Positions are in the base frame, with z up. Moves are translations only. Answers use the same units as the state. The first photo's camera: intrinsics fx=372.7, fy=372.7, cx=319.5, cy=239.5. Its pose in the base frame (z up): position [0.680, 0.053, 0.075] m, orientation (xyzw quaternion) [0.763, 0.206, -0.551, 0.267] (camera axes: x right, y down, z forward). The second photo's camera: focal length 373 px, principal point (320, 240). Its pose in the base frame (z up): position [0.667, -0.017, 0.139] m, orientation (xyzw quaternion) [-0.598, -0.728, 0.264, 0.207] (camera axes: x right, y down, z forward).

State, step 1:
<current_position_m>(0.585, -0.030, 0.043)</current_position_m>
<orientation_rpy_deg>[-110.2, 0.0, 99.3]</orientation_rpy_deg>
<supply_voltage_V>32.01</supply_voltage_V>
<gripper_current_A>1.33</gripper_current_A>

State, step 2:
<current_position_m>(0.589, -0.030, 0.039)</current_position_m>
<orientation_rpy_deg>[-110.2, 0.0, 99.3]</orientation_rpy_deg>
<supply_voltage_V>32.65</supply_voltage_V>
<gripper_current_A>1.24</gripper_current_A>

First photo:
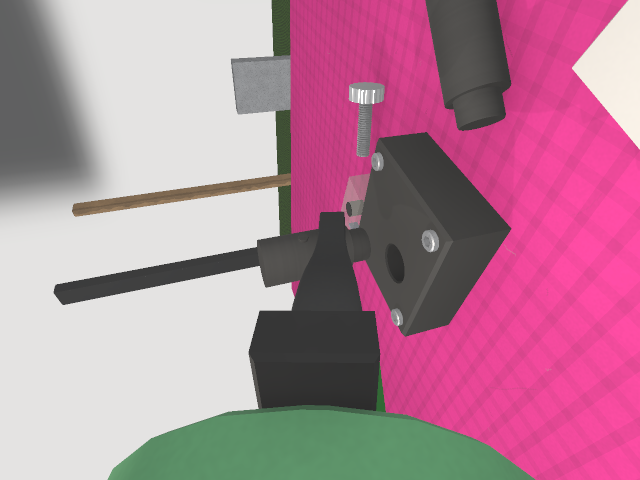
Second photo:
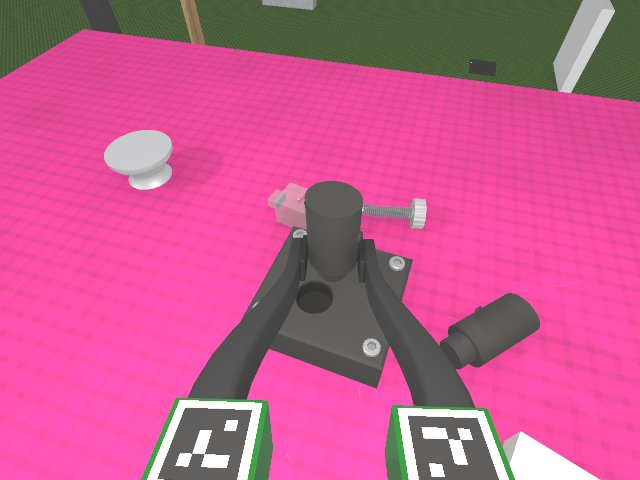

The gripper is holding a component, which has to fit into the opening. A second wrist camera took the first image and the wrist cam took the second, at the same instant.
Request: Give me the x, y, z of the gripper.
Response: (0.589, -0.030, 0.039)
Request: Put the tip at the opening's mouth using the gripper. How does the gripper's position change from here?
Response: (0.007, -0.005, -0.009)
